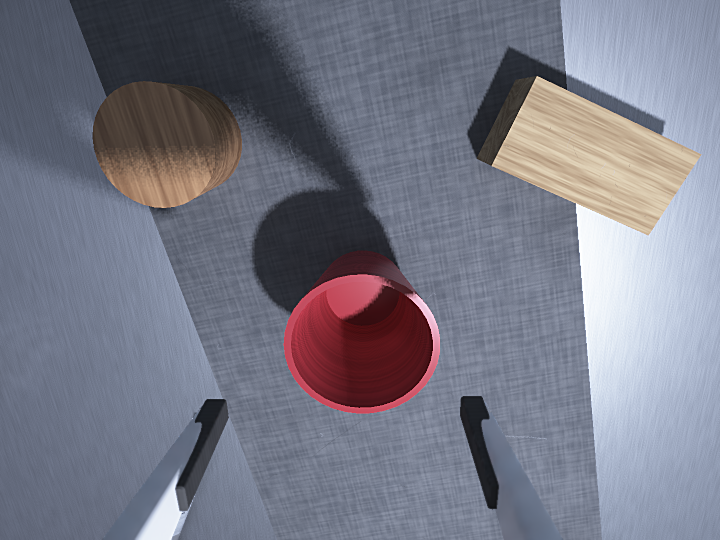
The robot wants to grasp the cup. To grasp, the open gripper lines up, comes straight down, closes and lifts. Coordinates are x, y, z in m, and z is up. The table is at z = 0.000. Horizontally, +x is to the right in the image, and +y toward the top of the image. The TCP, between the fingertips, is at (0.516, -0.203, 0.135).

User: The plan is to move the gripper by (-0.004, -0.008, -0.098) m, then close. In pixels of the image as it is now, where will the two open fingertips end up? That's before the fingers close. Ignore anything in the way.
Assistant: (271, 313) and (417, 311)

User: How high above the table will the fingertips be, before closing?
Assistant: 0.037 m

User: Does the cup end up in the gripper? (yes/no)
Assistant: no
